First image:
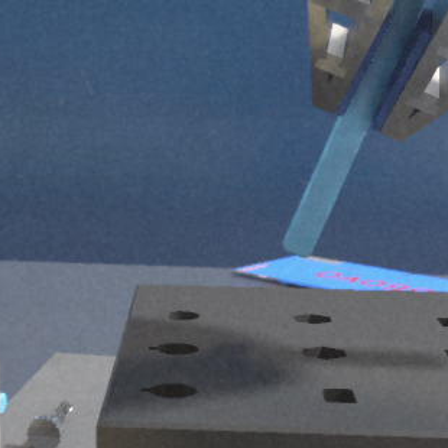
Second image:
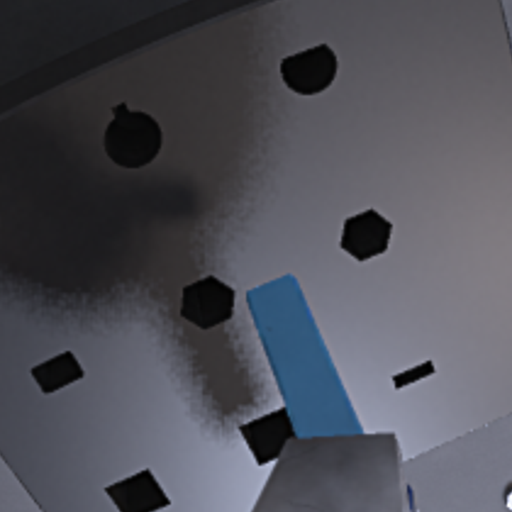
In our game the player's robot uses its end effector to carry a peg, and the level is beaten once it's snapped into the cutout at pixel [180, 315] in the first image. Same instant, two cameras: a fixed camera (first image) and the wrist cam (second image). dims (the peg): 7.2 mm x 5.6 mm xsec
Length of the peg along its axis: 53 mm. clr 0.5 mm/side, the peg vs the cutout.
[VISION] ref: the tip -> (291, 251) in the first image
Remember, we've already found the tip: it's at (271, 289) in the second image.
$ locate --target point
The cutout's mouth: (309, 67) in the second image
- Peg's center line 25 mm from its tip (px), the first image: (345, 131)
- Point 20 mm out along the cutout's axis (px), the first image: (182, 223)
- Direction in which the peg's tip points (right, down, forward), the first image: [-0.37, 0.89, 0.29]
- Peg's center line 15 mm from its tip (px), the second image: (306, 375)
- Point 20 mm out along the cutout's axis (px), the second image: (342, 91)
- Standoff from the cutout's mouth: 17.7 mm
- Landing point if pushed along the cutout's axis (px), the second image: (252, 242)
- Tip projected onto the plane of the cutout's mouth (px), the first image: (287, 338)

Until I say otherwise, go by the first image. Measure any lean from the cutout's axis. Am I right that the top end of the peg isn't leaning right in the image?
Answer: No

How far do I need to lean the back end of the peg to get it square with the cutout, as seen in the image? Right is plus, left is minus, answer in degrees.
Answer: -21°

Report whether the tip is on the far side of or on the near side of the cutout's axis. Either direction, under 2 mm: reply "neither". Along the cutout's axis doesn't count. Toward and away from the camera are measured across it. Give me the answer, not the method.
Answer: Near side

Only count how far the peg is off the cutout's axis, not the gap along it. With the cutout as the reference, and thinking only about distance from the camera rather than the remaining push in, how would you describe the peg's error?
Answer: Closer to the camera than the target

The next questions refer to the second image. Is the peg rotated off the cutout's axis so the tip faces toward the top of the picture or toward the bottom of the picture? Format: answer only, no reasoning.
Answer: Up

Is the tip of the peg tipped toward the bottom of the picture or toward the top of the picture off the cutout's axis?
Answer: Up

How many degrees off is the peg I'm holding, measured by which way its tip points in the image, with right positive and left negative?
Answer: -5°

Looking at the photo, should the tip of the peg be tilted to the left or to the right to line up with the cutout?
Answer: To the right.
